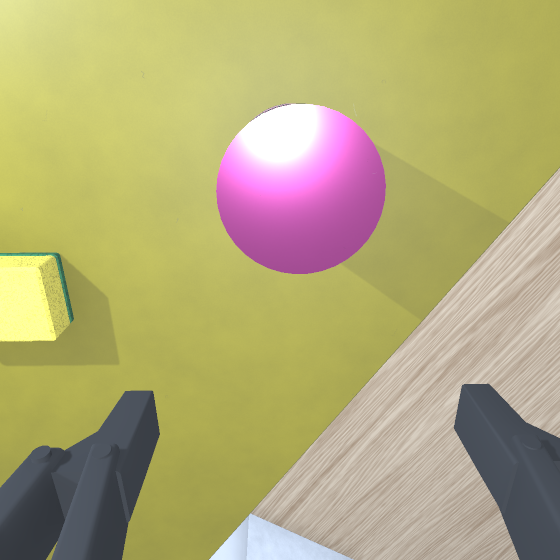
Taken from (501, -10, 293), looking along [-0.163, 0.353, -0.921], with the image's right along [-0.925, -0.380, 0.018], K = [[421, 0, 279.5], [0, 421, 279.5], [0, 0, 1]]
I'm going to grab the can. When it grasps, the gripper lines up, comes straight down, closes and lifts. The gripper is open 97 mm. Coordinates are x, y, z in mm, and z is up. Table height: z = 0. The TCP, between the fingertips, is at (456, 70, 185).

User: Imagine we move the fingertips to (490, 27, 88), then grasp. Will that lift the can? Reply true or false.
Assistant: false

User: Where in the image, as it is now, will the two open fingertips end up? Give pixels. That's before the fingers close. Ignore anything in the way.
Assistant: (165, 190) and (364, 188)
